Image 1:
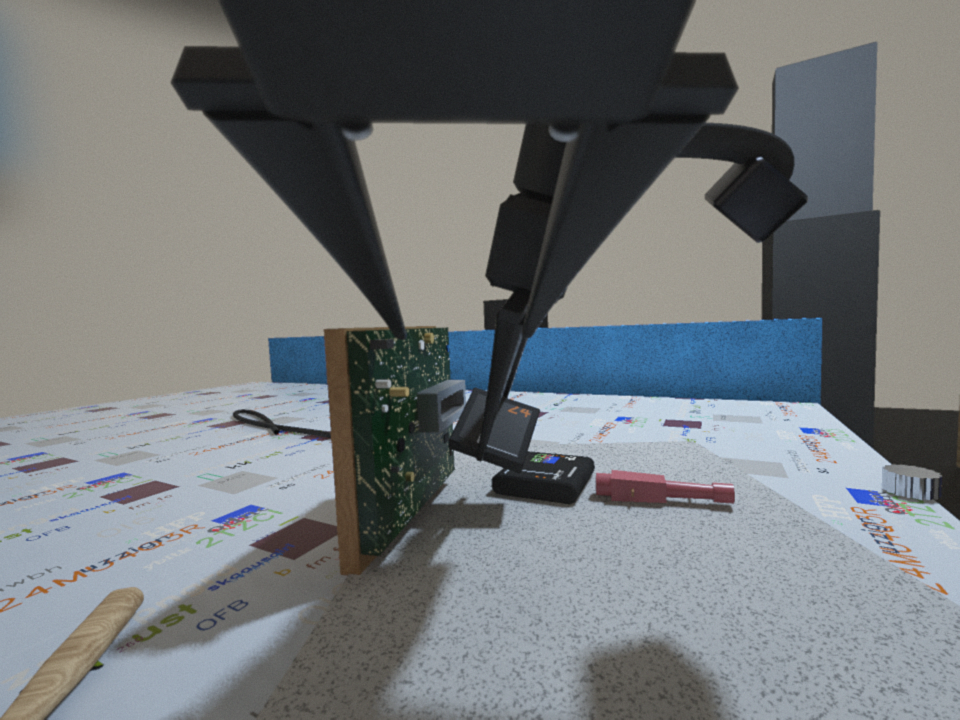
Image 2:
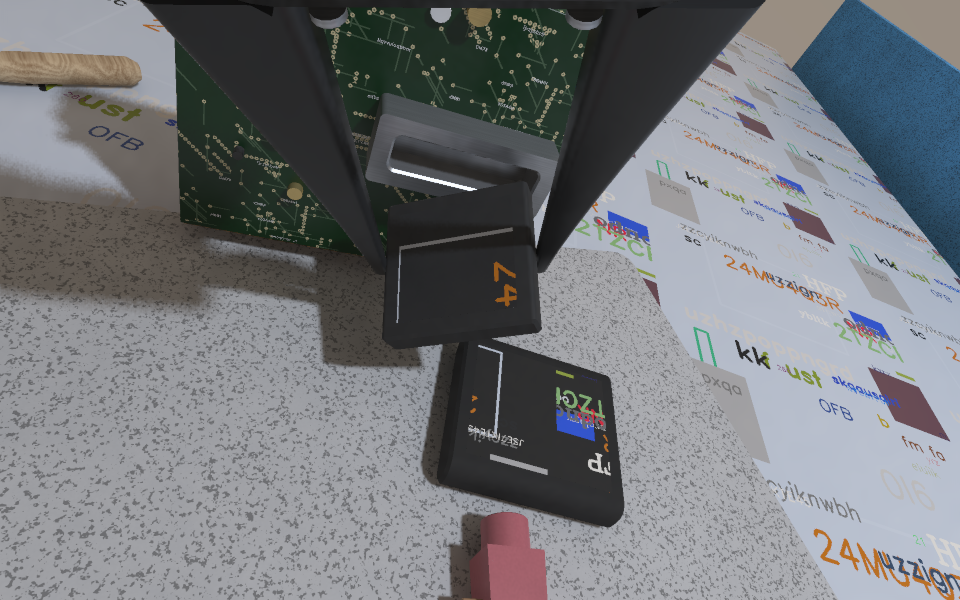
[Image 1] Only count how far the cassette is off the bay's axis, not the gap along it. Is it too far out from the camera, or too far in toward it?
Too far out from the camera, 1.7 mm.
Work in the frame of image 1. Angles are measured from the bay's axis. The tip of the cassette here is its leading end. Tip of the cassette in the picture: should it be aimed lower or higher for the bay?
lower
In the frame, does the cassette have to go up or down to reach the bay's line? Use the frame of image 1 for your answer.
It has to go up in the frame.
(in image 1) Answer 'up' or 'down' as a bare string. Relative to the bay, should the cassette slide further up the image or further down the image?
up
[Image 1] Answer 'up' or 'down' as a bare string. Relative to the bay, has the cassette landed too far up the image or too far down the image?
down
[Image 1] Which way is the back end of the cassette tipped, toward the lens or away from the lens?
Away from the lens
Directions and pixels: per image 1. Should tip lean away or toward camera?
away
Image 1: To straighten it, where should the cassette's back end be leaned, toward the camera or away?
It should be leaned toward the camera.
